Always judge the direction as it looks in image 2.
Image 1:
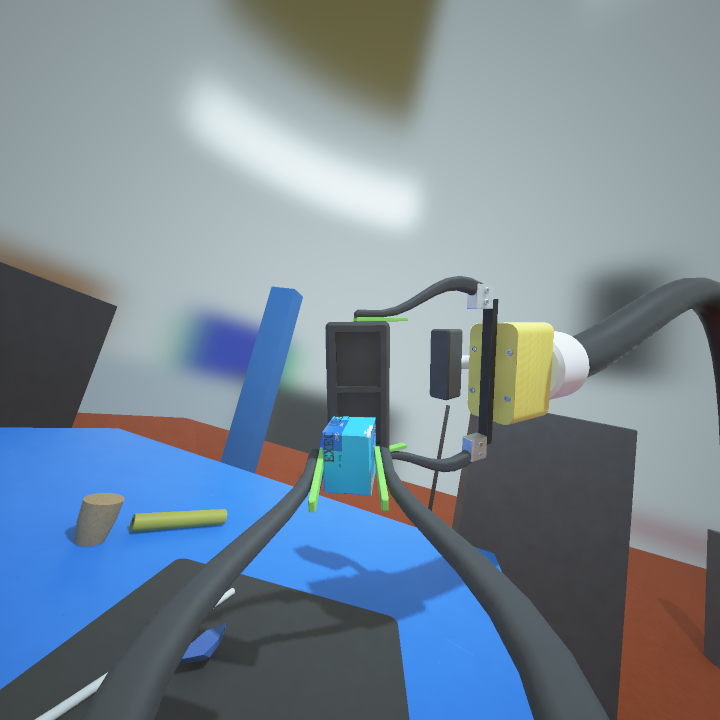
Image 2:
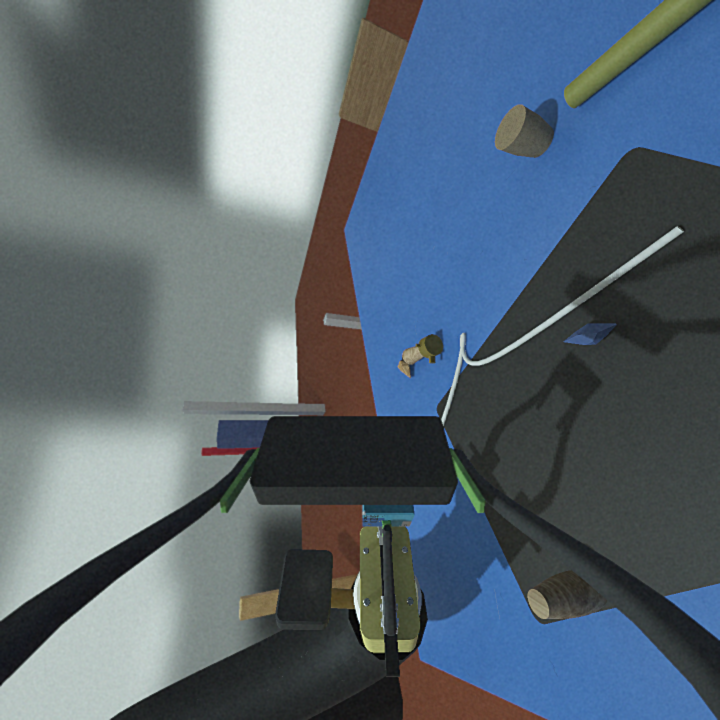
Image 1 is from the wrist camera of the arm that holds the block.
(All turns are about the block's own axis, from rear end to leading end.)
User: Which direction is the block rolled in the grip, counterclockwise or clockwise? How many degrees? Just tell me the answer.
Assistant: 0.0°
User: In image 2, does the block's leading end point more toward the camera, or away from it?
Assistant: toward
